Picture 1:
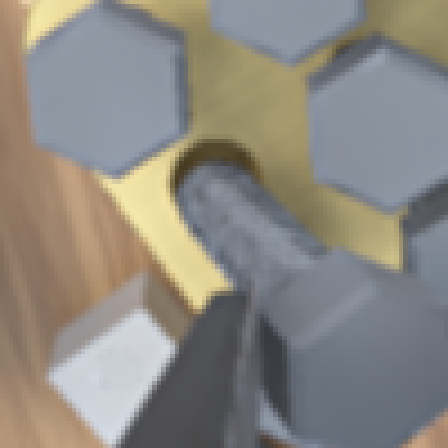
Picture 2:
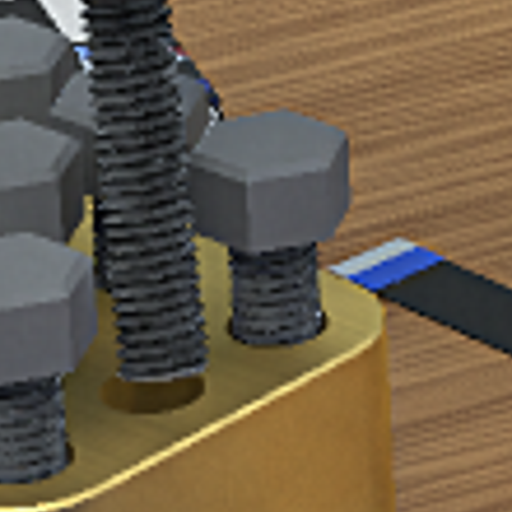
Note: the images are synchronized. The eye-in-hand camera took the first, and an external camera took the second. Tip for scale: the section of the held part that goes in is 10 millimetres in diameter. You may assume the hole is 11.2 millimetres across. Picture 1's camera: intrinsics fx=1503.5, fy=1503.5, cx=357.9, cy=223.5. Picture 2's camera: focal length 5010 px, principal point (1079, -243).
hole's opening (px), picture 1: (216, 183)
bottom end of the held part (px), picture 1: (216, 200)
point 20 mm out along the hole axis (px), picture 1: (215, 239)
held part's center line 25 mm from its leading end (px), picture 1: (281, 272)
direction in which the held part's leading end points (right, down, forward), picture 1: [-0.35, -0.31, 0.88]
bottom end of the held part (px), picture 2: (165, 372)
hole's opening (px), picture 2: (152, 389)
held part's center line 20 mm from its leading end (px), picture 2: (145, 188)
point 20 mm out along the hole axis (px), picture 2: (141, 220)
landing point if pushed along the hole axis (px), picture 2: (166, 387)
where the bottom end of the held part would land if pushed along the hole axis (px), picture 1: (216, 195)
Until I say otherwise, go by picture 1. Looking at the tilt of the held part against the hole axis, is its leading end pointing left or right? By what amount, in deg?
16 degrees left
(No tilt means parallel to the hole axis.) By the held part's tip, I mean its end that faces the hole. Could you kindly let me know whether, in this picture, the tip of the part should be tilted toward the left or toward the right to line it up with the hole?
The tip should be tilted toward the right.
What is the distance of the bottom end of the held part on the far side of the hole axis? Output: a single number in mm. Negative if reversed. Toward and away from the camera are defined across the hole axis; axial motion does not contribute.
1.5
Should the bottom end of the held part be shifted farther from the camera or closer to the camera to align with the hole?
closer
